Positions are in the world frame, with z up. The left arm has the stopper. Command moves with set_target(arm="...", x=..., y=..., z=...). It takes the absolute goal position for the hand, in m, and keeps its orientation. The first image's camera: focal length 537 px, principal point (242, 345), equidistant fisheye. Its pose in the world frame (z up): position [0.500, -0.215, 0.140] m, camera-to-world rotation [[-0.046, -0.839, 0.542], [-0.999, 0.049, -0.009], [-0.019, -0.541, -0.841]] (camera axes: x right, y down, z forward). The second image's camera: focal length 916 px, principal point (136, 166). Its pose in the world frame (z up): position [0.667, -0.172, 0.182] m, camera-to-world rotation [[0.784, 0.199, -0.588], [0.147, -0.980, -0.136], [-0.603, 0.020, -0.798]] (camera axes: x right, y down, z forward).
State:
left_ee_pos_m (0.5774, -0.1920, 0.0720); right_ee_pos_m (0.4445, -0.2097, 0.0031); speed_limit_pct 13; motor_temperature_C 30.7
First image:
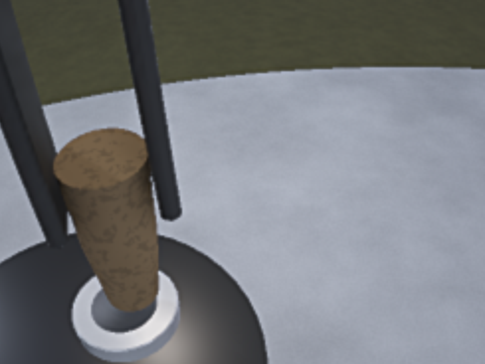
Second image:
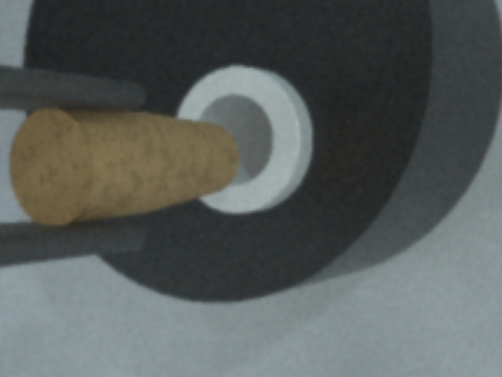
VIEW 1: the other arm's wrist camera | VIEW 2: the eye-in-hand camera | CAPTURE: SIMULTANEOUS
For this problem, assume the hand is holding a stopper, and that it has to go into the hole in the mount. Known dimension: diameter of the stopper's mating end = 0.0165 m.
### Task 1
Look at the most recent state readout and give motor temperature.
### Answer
30.7 C

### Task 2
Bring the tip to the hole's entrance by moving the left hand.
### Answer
set_target(arm="left", x=0.5779, y=-0.1886, z=0.0657)
